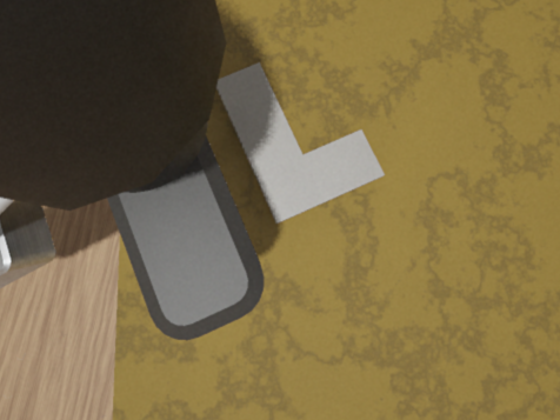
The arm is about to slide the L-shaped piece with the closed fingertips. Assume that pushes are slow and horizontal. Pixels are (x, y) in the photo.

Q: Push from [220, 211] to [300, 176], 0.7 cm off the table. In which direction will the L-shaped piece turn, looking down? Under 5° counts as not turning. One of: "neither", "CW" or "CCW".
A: CCW
